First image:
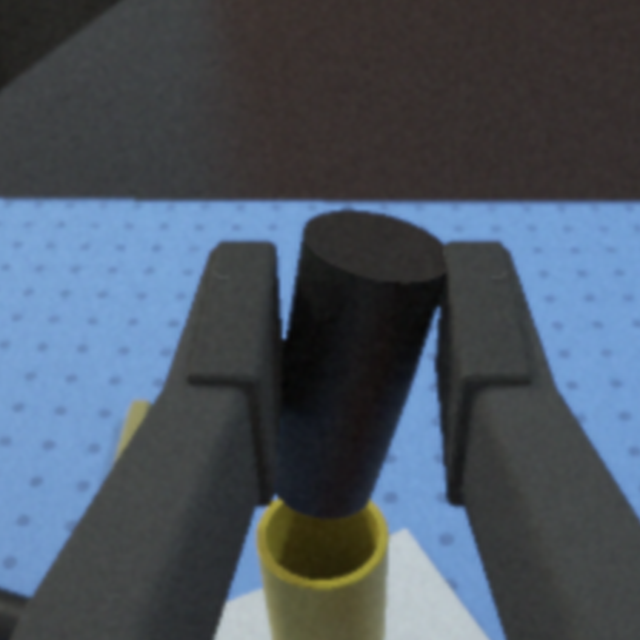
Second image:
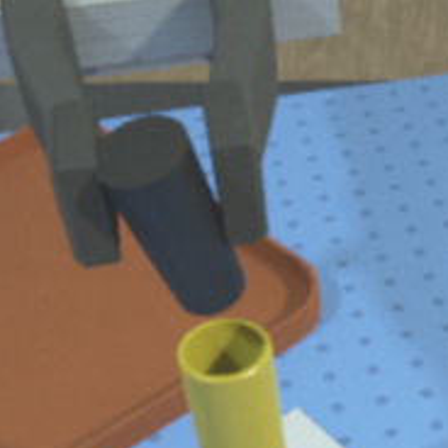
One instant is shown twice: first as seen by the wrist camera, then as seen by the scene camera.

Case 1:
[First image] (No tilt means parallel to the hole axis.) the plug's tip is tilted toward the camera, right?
yes

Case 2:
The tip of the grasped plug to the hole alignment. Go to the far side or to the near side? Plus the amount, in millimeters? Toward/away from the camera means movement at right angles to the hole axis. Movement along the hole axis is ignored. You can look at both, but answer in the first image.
far side, 2.1 mm

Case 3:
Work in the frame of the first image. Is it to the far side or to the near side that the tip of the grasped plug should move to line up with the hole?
far side
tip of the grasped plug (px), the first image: [320, 481]
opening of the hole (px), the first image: [322, 533]
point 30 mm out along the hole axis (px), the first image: [316, 424]
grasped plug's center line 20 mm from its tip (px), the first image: [343, 387]
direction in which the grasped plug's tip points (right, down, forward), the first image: [-0.20, 0.91, 0.37]
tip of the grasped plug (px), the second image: [211, 287]
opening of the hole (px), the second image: [224, 348]
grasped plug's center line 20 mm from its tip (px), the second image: [182, 232]
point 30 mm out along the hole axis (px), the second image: [205, 253]
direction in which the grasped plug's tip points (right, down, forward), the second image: [0.20, 0.50, 0.84]
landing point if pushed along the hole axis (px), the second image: [221, 343]
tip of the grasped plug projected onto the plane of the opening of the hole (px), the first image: [323, 543]
